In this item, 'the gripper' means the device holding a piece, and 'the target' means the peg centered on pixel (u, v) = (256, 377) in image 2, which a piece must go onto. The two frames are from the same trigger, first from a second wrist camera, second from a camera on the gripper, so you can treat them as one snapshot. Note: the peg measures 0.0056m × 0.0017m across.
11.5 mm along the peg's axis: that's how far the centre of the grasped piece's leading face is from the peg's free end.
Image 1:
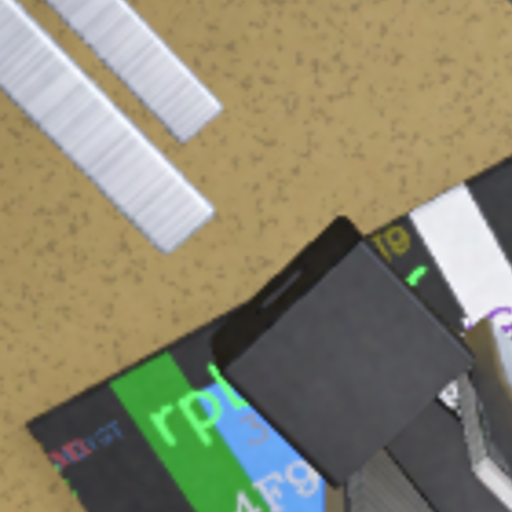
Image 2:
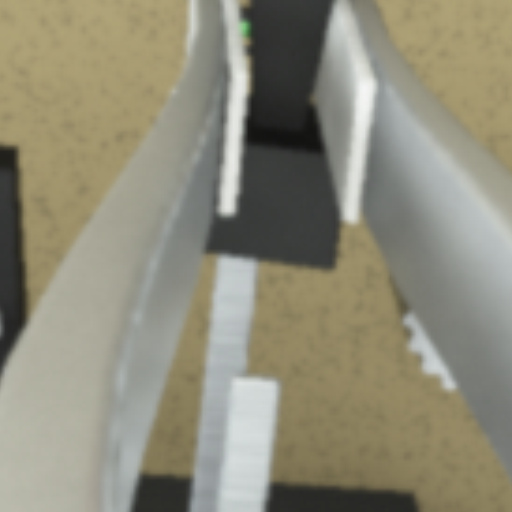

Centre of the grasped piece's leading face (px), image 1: [281, 289]
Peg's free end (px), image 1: [191, 234]
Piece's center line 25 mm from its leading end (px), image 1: [471, 484]
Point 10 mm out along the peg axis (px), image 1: [277, 323]
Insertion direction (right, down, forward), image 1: [-0.66, -0.68, -0.31]
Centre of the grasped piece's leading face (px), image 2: [267, 234]
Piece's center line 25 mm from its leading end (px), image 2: [287, 38]
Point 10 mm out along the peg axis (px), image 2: [266, 299]
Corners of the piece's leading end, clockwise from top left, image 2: [204, 197], [340, 216], [335, 273], [188, 252]
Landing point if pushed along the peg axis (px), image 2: [256, 319]
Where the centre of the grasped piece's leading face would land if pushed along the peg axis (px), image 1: [190, 194]
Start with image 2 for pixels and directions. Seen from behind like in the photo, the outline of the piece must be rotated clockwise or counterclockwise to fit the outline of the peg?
counterclockwise
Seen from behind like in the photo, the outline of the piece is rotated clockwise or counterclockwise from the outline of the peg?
clockwise
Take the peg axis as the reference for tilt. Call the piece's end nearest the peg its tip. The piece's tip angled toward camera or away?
away
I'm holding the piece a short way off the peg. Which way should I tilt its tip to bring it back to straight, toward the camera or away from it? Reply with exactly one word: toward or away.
toward
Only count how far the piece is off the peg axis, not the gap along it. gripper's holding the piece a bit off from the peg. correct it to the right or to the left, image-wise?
to the right
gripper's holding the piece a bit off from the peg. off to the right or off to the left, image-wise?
to the left
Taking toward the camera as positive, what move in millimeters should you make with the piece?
12.2 mm
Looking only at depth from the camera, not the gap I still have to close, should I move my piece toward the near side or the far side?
Toward the near side.
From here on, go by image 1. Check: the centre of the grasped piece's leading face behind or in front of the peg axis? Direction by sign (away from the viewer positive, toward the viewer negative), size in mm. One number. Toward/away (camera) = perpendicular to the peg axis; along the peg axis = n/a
12.0
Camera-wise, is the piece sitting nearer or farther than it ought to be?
farther
